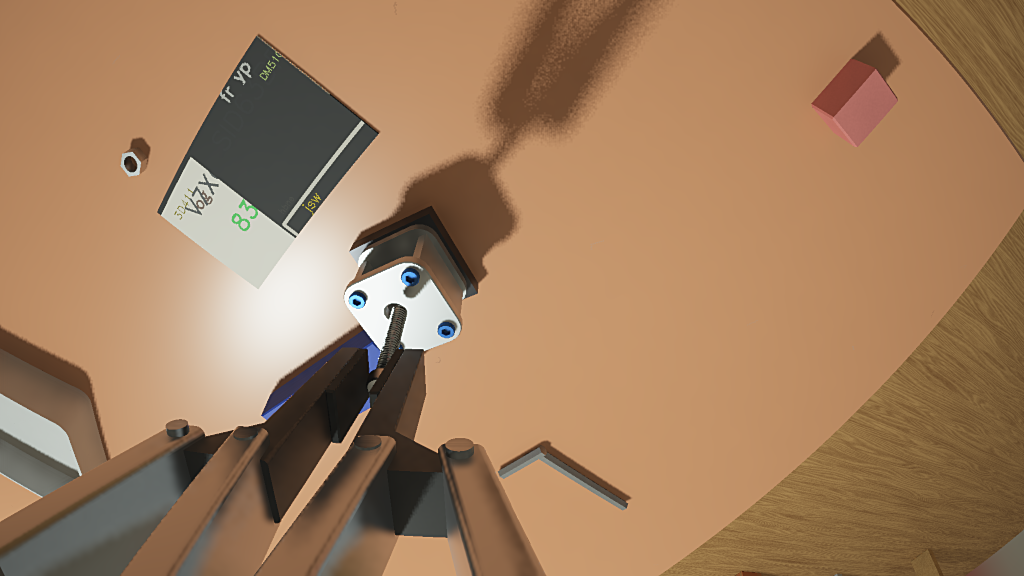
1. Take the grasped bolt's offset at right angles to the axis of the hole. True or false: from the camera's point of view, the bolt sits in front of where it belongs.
True

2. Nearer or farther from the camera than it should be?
nearer

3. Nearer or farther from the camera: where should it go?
farther

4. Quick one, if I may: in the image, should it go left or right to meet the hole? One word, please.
left

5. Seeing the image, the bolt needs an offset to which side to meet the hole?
The left

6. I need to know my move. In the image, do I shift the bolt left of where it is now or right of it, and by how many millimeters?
Left of it, 1.3 mm
